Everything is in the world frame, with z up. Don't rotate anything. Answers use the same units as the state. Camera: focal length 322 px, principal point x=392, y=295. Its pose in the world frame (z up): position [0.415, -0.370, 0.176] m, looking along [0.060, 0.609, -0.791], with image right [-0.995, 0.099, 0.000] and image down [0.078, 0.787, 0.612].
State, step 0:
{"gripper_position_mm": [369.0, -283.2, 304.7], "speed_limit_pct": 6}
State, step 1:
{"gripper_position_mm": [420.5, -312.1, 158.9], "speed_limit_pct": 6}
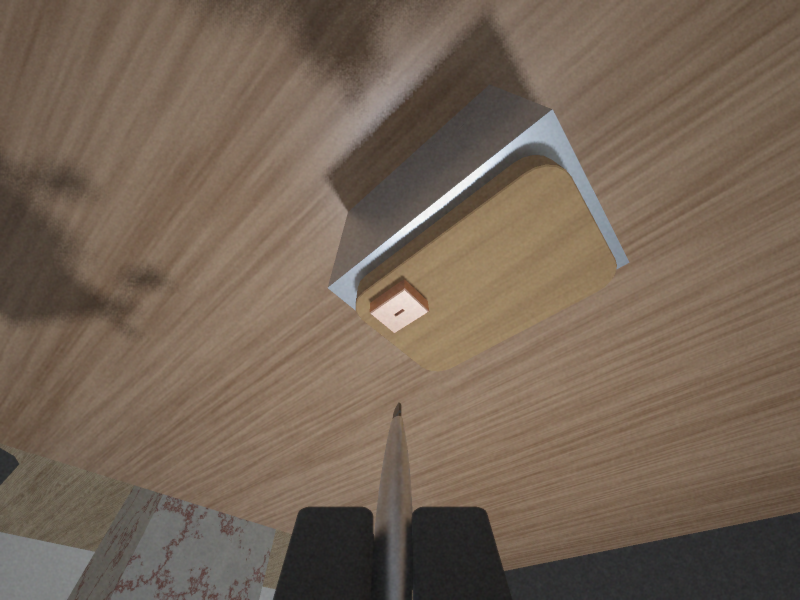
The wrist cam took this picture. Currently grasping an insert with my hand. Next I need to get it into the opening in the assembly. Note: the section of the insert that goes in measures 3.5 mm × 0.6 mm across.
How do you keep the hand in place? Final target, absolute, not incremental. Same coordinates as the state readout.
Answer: [420.5, -312.1, 158.9]

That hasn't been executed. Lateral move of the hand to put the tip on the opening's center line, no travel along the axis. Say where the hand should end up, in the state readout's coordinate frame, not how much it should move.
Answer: [420.1, -303.3, 158.9]

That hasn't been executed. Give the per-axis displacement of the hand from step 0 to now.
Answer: [51.5, -28.9, -145.8]

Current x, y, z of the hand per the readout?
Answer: [420.5, -312.1, 158.9]
